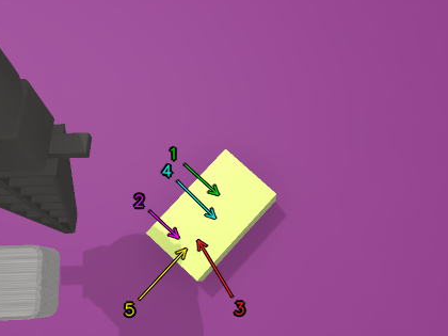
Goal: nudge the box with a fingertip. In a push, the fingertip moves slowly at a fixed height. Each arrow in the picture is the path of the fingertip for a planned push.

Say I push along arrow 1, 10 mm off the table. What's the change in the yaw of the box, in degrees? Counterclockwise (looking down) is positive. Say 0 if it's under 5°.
-21
